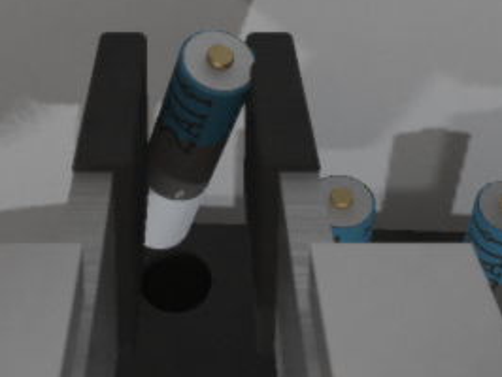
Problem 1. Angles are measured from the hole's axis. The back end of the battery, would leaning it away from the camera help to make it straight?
Yes

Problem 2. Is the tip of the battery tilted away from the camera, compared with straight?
Yes

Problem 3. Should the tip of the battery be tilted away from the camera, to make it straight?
No

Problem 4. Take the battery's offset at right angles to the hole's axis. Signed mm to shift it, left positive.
-3 mm

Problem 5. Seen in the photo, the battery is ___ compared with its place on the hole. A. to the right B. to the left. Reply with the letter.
B

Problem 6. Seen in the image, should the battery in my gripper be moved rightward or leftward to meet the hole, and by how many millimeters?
Rightward, 3 mm

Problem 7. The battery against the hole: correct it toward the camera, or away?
toward the camera

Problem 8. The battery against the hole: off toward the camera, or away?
away

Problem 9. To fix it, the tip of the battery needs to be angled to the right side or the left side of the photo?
It needs to be angled to the right side.

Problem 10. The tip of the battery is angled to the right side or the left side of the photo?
It is angled to the left side.
